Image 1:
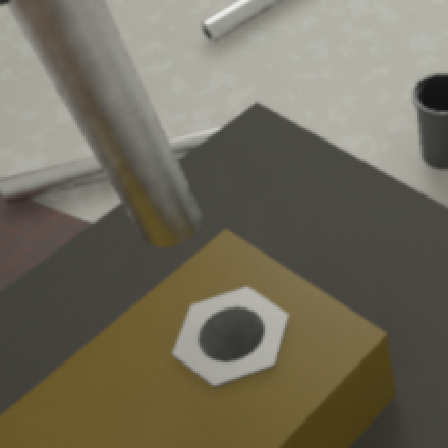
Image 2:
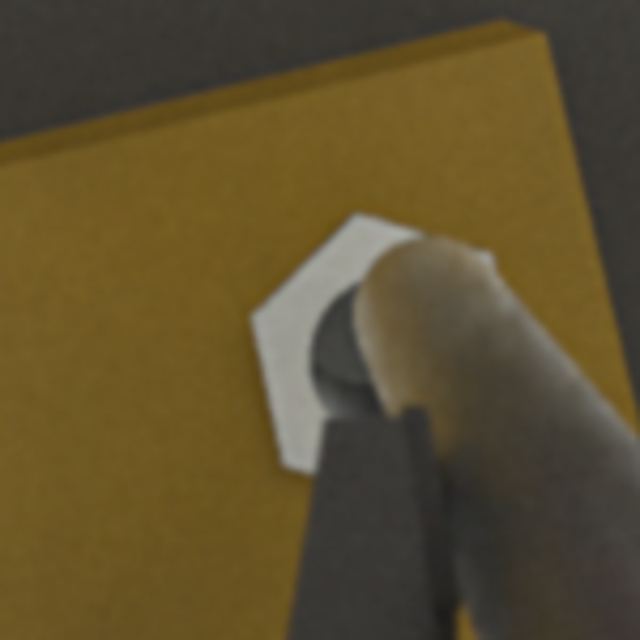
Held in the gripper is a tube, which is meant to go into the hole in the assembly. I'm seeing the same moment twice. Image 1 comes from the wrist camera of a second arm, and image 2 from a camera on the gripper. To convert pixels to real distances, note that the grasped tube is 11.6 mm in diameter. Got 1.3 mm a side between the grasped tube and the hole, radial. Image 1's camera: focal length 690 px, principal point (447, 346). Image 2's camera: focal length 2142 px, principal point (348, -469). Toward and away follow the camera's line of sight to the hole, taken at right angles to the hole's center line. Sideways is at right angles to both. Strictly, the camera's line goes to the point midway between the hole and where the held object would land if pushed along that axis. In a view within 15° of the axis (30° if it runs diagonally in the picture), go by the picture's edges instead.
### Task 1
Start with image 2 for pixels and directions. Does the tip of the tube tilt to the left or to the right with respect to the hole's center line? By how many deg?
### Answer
0°
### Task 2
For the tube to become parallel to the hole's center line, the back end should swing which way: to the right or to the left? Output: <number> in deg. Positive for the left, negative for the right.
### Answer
0
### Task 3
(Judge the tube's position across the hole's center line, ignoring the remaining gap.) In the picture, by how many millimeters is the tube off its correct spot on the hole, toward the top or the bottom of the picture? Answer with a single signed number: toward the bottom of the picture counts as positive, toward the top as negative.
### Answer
-8.5 mm
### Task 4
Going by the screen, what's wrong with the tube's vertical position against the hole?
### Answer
It's high
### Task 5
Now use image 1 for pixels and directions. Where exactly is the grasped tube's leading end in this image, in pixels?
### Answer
(170, 223)
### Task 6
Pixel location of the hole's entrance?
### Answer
(231, 333)
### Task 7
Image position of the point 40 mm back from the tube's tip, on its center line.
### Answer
(69, 25)
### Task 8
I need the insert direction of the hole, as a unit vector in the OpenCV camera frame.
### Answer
[0.01, 0.53, 0.85]
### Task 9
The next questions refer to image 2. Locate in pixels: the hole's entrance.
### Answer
(388, 359)
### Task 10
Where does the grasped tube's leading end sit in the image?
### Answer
(428, 313)
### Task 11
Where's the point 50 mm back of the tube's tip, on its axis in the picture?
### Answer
(529, 479)
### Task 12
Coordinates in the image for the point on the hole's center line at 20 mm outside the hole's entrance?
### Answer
(411, 409)
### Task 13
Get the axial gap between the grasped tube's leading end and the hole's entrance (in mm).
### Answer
27.4 mm
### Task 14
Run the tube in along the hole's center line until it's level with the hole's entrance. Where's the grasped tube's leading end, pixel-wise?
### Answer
(395, 259)
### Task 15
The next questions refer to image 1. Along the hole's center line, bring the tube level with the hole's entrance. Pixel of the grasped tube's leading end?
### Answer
(214, 307)
